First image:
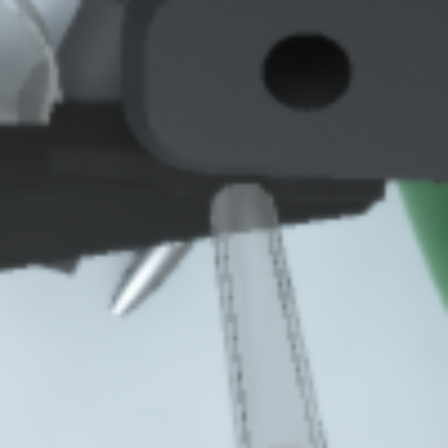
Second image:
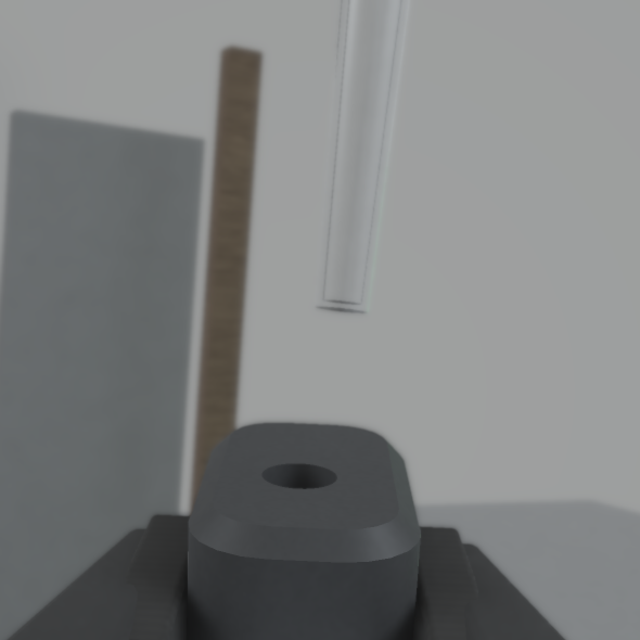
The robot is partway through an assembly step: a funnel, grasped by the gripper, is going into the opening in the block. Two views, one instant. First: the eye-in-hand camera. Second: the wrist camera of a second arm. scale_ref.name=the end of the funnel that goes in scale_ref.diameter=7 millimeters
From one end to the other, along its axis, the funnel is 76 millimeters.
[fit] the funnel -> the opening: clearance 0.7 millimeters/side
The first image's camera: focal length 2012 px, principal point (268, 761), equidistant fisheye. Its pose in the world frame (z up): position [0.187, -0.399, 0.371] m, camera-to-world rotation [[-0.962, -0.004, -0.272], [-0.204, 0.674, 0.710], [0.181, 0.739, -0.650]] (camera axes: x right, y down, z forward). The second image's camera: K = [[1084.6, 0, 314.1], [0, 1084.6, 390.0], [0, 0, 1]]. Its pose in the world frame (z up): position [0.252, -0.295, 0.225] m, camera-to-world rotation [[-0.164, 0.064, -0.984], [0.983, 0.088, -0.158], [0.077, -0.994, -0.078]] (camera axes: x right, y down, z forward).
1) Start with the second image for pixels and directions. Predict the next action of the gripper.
Swing the funnel's tail end 3 degrees to the left and 6 degrees toward the viewer, pivoting on its leading end. Move the funnel 4 mm to the left and 6 mm away from the viewer. Then slide it straight in.
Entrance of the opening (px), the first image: (307, 72)
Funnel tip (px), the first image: (242, 209)
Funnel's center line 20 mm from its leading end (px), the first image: (265, 349)
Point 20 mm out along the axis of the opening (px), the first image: (310, 176)
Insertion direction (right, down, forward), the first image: [0.00, -0.73, 0.69]
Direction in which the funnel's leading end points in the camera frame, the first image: [-0.10, -0.76, 0.64]
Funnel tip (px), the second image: (341, 310)
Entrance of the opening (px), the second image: (299, 475)
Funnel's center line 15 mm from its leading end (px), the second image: (357, 160)
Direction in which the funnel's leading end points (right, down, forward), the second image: [-0.10, 0.98, 0.16]
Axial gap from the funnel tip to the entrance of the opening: 20 mm
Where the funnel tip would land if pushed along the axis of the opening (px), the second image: (331, 495)
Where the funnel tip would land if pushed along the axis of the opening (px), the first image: (244, 102)

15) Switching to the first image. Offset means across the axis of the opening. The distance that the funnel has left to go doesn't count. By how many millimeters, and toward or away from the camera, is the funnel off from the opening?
3 mm away from the camera.

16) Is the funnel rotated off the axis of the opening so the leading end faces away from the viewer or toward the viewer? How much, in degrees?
4 degrees toward
